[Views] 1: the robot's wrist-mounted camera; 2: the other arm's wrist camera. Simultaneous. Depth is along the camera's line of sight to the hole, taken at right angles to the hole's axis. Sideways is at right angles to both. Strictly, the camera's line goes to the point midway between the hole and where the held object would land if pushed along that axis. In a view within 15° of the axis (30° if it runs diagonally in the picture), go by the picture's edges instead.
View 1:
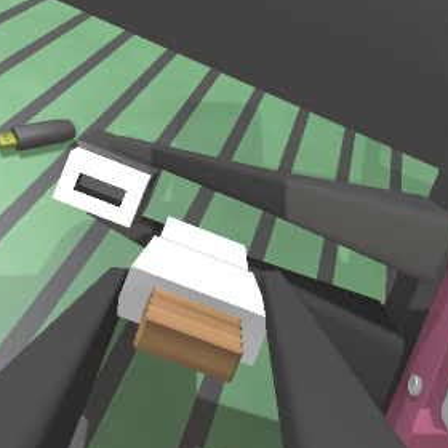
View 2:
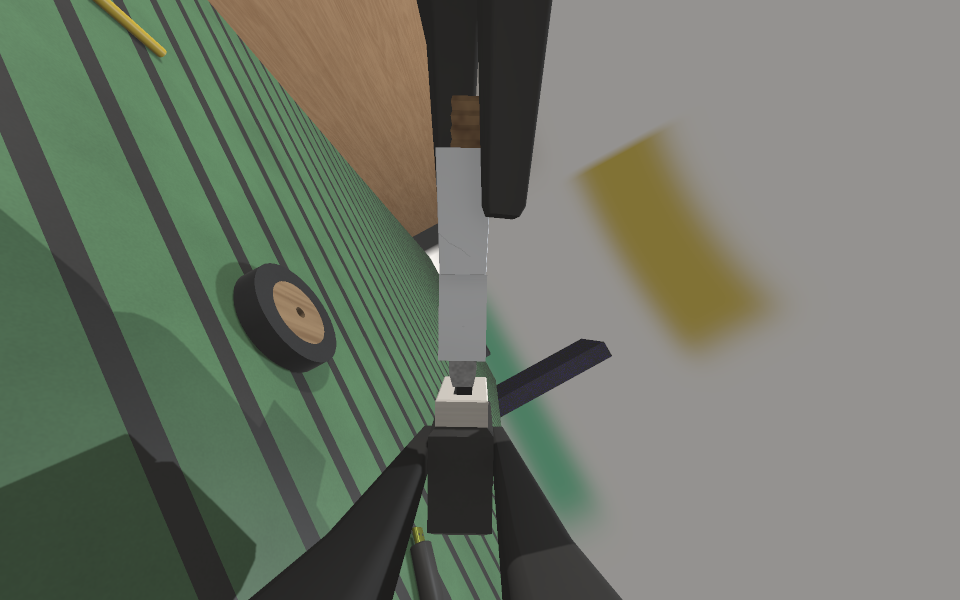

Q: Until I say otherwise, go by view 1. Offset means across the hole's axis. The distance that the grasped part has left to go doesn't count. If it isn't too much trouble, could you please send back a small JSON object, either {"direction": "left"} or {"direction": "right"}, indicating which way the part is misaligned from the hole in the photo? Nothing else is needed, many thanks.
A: {"direction": "right"}

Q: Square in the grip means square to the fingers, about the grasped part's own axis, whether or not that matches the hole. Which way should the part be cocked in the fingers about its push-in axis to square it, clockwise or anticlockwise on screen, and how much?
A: anticlockwise, 19.9°

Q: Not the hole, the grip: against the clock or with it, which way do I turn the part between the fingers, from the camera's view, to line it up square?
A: against
